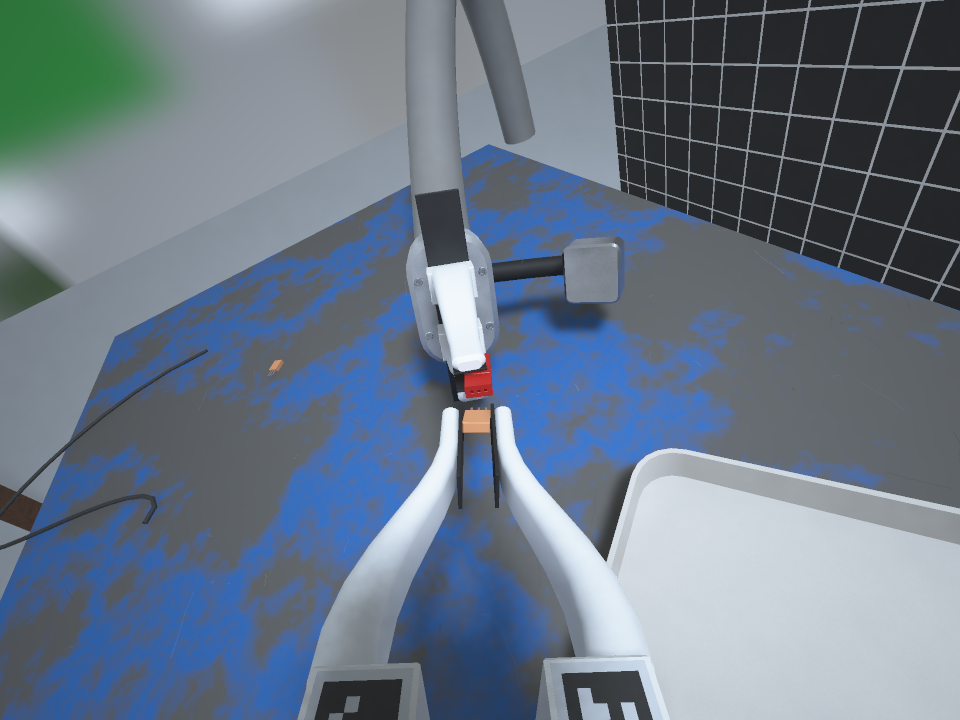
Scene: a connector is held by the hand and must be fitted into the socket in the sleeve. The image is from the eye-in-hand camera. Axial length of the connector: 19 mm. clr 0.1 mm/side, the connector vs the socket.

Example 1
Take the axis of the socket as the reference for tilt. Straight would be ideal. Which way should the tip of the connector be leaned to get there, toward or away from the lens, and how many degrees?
Toward the lens, 18.9°

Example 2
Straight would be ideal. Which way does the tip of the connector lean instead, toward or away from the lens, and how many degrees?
Away from the lens, 18.9°

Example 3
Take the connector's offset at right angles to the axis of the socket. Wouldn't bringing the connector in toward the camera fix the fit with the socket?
Yes

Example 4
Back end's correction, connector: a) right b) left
a
